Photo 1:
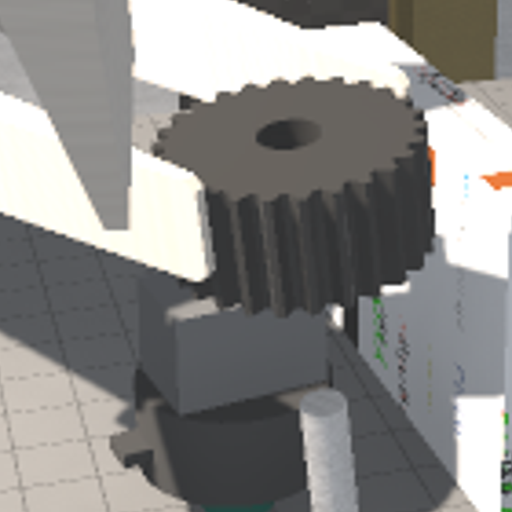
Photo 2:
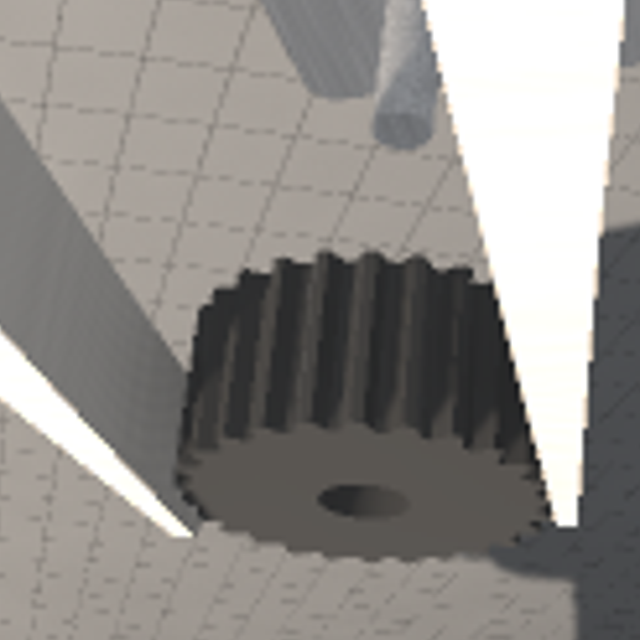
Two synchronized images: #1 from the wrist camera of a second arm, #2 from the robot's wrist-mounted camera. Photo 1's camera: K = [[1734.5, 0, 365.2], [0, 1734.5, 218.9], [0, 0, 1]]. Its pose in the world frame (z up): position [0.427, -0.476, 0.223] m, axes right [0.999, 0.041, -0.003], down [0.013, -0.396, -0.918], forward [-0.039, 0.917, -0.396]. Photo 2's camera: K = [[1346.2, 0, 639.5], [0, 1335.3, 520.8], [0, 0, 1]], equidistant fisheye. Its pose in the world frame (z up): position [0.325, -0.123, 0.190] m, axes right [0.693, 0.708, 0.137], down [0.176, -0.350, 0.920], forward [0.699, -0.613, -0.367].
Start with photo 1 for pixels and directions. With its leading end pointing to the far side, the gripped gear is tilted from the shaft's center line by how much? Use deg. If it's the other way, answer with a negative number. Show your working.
If it were straight, the gripped gear would be seen about 61° from end-on
It's seen about 60° from end-on
Its back end leans 61 - 60 = 1° to the near side, so its leading end points to the far side
Final answer: 1
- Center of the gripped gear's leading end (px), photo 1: (302, 244)
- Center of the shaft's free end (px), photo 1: (323, 402)
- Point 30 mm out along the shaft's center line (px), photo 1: (305, 245)
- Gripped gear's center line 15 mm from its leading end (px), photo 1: (292, 159)
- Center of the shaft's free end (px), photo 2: (402, 131)
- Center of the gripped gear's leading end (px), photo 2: (376, 345)
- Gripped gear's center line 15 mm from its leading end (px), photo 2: (367, 465)
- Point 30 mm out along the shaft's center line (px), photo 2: (384, 338)
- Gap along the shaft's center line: 30.7 mm
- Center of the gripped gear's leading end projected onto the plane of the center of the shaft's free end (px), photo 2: (395, 134)
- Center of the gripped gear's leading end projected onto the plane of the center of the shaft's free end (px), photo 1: (320, 406)
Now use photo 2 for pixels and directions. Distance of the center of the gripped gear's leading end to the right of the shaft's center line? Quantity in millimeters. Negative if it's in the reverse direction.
-0.8
